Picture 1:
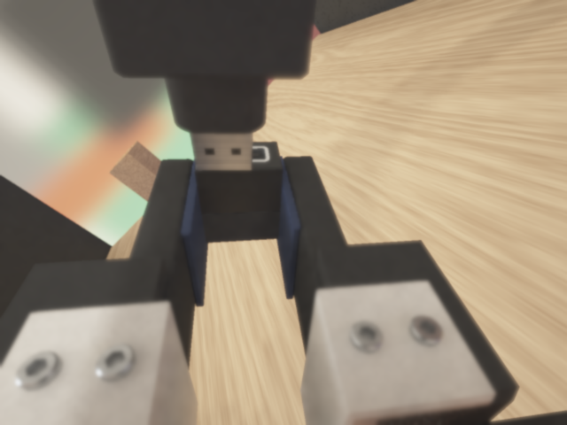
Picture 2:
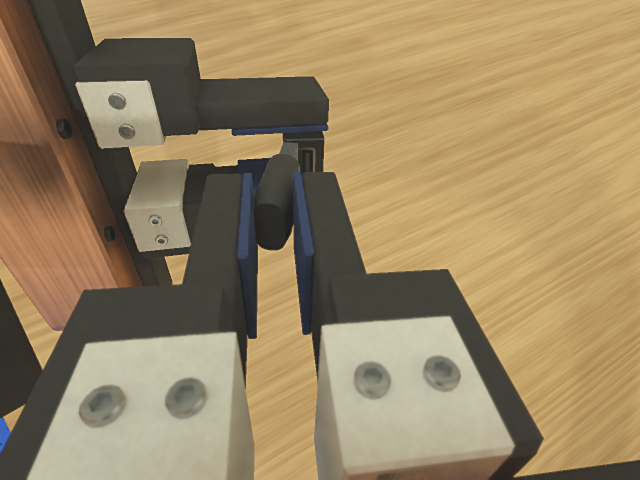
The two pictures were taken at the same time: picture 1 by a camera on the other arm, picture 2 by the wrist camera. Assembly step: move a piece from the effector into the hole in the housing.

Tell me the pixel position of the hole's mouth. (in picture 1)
[238, 154]
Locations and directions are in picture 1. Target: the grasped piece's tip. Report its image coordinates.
[224, 163]
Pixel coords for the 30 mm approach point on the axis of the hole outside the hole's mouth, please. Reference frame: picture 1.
[231, 4]
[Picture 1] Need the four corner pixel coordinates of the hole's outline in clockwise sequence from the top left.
[211, 149], [264, 148], [266, 159], [211, 161]
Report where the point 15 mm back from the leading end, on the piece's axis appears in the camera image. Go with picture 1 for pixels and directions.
[220, 106]
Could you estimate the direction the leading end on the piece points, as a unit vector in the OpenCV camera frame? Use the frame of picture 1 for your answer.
[-0.09, 0.58, 0.81]
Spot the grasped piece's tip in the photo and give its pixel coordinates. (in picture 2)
[290, 160]
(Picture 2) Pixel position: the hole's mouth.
[304, 168]
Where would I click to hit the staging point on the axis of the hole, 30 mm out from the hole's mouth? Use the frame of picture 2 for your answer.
[315, 225]
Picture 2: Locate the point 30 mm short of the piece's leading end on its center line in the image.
[272, 218]
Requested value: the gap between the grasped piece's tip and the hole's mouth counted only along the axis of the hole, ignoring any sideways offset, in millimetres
0.6 mm
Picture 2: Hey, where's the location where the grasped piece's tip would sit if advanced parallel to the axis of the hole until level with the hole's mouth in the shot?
[290, 159]
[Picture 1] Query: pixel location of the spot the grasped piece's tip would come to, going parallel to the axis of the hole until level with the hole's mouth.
[224, 165]
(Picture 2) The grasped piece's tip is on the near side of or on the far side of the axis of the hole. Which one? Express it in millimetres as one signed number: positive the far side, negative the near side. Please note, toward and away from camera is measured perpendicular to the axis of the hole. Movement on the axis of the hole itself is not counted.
-3.7
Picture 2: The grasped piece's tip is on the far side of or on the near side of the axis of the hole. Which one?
Near side
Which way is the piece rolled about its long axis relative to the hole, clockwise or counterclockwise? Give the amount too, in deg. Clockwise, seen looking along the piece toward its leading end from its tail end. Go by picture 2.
Clockwise, 1°
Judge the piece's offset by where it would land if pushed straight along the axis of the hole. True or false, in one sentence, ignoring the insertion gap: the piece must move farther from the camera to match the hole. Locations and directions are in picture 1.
True, it must move farther from the camera.
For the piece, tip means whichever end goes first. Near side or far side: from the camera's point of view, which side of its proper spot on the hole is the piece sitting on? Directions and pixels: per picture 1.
Near side
